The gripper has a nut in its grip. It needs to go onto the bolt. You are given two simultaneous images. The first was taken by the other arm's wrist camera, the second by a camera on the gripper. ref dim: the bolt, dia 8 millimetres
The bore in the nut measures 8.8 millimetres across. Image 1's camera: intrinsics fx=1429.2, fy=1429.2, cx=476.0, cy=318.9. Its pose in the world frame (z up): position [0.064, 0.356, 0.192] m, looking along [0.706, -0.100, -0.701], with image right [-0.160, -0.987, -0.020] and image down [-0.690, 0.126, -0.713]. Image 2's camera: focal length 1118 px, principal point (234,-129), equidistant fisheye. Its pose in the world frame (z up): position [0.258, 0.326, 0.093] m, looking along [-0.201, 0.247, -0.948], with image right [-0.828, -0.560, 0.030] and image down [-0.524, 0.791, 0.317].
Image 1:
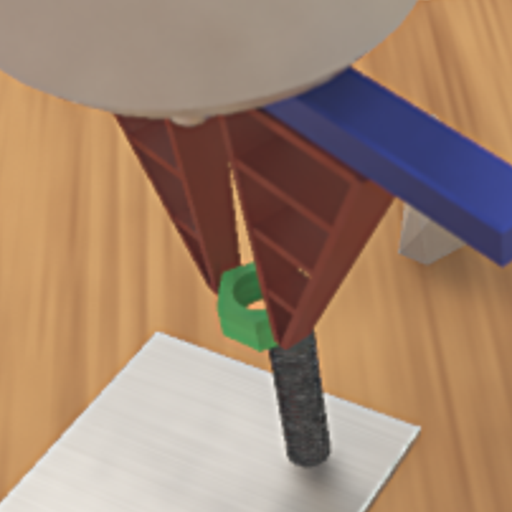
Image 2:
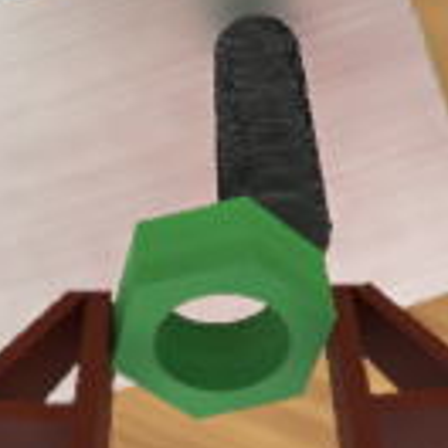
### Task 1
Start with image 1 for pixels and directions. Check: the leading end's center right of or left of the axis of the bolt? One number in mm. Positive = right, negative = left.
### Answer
-3.4
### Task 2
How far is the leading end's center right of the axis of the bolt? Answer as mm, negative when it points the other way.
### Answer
-3.4
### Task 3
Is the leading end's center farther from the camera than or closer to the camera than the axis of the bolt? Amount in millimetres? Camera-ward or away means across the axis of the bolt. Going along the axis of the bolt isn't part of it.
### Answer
Farther, 2.7 mm
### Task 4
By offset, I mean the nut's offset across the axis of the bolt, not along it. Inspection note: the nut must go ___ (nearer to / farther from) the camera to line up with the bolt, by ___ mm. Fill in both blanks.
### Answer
Nearer to, 2.7 mm
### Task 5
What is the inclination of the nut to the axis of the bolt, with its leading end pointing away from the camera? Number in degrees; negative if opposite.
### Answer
+2
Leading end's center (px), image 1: (266,319)
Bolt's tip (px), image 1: (290,336)
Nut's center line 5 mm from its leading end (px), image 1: (261,297)
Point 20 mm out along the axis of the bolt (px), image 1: (275,242)
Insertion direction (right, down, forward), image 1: [0.02, 0.71, 0.70]
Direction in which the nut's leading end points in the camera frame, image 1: [0.03, 0.69, 0.72]
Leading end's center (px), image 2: (218,276)
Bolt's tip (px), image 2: (276,240)
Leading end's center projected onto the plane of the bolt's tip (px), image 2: (217,258)
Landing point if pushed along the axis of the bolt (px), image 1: (267,328)
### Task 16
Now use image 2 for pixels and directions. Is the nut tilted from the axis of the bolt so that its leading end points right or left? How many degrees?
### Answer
Left, 1°
